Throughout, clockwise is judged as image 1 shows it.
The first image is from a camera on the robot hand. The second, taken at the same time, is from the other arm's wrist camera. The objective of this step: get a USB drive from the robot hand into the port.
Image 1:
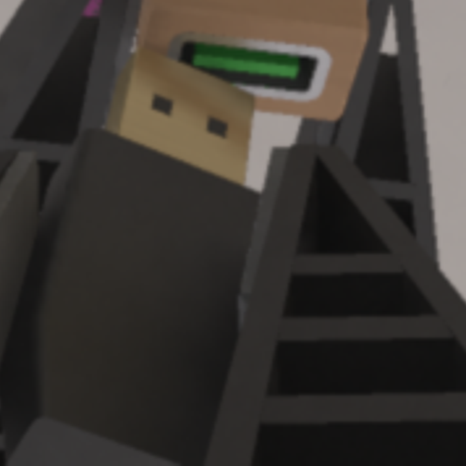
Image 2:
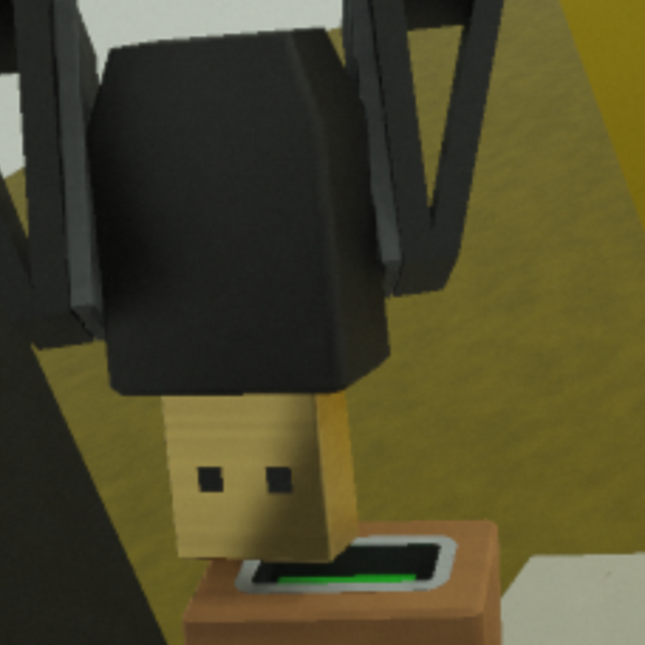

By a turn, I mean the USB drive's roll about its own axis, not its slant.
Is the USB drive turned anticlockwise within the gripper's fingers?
no
